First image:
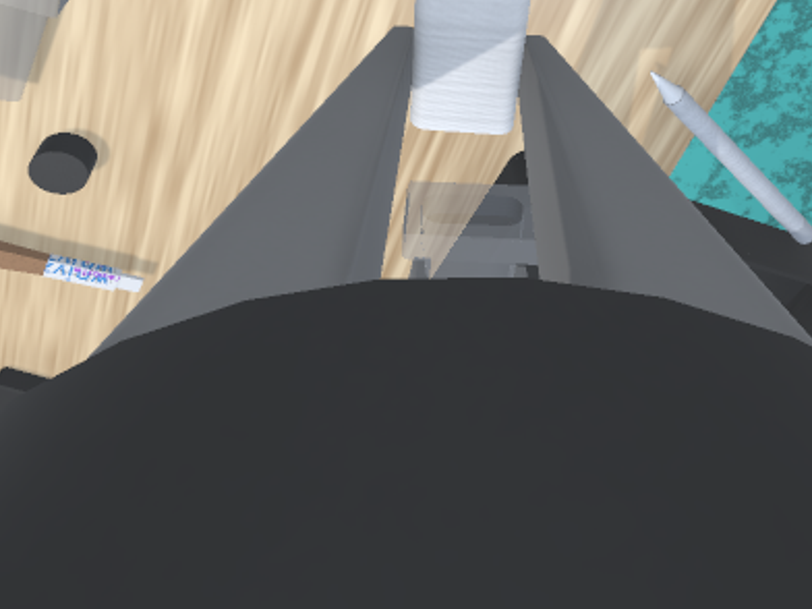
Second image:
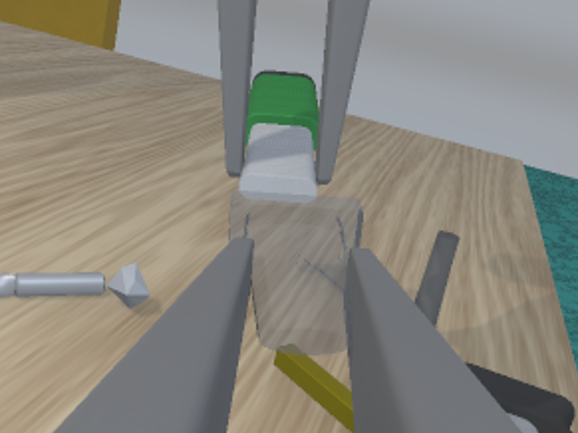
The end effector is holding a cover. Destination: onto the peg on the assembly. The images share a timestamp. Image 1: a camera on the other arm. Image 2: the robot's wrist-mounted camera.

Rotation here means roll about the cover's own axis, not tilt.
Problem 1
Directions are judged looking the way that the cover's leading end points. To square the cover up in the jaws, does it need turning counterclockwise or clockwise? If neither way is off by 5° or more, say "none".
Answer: none
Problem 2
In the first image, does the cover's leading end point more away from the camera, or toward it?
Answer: toward
